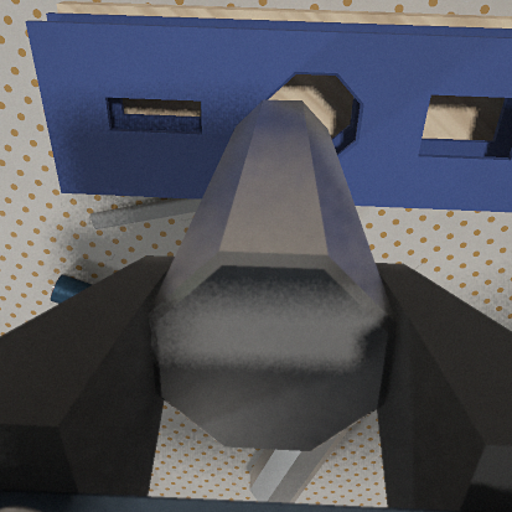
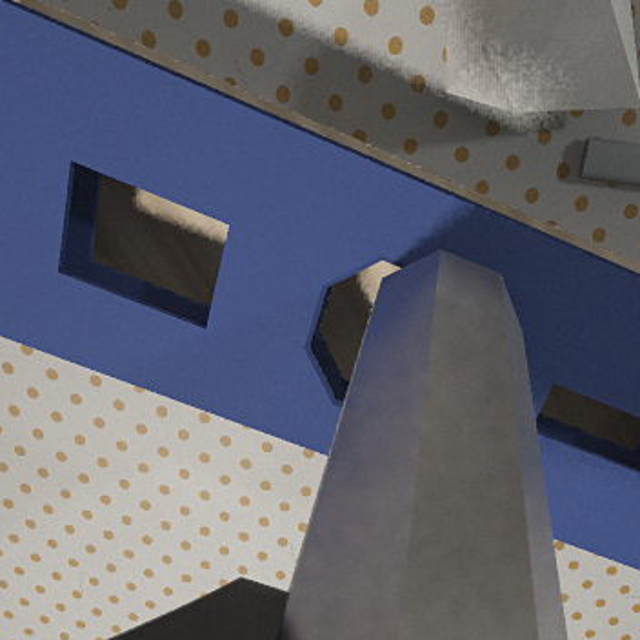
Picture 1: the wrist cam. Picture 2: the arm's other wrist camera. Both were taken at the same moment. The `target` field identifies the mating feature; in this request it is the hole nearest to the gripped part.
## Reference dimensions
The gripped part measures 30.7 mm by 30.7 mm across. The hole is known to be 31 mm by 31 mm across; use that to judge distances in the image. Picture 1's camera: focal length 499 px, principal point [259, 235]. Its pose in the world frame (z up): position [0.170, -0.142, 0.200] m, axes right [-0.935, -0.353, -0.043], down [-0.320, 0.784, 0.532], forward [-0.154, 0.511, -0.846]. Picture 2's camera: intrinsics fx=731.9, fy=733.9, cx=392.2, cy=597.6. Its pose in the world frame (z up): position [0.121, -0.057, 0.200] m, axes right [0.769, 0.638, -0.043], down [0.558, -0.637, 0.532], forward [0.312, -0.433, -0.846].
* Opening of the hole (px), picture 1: [312, 122]
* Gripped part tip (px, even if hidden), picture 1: [281, 145]
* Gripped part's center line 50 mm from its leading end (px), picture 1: [278, 193]
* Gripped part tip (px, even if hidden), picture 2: [442, 332]
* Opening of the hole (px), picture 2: [385, 345]
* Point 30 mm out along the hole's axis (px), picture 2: [377, 385]
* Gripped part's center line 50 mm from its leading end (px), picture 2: [433, 449]
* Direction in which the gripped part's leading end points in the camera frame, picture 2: [0.08, -0.64, 0.76]
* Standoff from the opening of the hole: 3.2 mm
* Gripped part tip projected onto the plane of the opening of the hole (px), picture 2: [441, 328]
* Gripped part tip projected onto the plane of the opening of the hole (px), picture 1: [281, 142]

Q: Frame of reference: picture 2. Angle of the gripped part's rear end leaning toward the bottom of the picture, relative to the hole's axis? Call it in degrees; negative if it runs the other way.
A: 8

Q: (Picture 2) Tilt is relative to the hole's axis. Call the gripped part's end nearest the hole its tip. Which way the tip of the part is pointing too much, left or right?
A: It points too much to the right.

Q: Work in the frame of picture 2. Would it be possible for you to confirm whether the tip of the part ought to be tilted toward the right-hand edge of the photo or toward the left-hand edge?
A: It ought to be tilted toward the left-hand edge.

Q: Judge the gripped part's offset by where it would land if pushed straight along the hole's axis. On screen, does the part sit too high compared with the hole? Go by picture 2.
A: Yes

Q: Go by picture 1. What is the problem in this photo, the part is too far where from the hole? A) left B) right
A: A

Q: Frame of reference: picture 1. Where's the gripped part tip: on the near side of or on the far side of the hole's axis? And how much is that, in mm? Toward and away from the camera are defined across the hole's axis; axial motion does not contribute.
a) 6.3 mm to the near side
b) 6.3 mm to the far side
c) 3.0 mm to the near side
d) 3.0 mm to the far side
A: b

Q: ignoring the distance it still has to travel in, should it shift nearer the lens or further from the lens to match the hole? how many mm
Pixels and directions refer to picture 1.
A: nearer the lens, 6.3 mm
